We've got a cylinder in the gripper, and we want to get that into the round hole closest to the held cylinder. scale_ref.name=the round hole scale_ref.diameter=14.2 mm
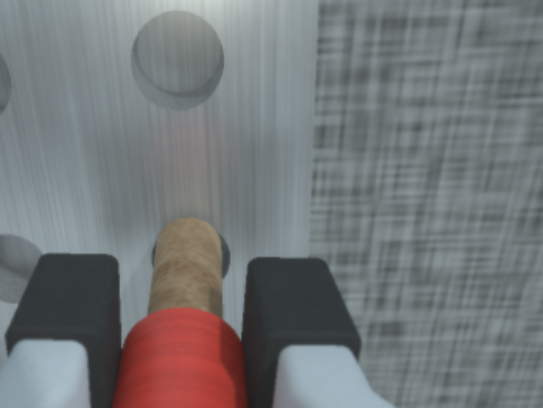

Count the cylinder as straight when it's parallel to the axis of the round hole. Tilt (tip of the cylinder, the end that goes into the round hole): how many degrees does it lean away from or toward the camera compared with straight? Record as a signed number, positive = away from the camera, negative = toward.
-4°
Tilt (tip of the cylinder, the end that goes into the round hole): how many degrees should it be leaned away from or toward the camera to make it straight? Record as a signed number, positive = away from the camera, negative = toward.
4°
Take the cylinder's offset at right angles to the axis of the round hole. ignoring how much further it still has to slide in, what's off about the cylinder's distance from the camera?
it's too close
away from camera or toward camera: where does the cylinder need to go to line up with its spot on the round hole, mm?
away from camera, 3 mm
